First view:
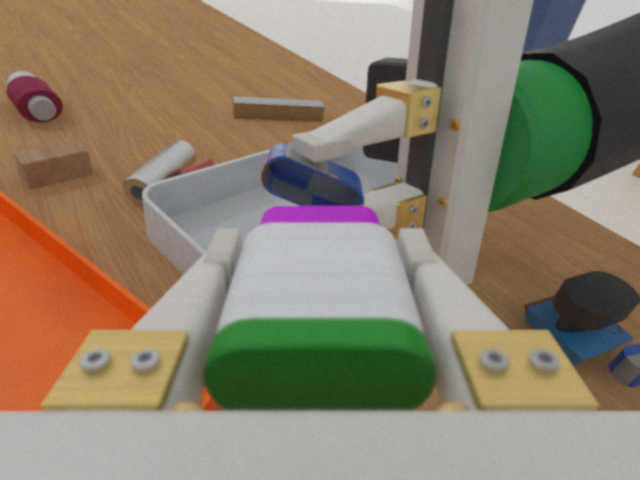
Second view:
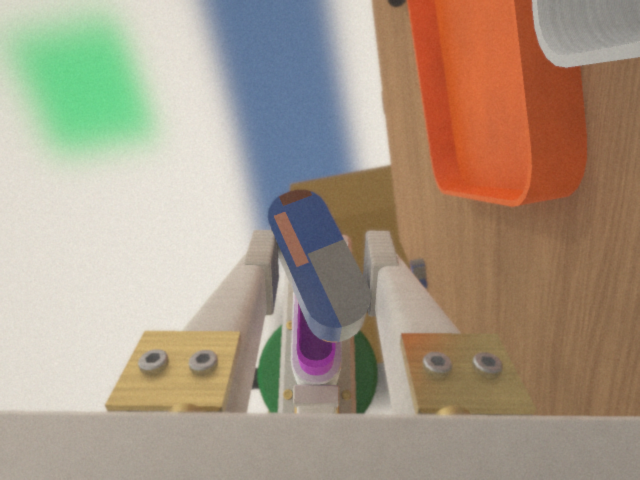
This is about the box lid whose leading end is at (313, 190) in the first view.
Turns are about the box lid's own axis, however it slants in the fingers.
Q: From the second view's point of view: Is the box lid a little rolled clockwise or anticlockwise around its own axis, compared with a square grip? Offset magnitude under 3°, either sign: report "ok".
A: Anticlockwise

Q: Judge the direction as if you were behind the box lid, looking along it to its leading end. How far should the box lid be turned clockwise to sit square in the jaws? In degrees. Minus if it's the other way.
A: 24

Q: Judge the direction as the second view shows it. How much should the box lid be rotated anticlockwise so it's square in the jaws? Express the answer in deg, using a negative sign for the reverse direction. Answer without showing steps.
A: -24
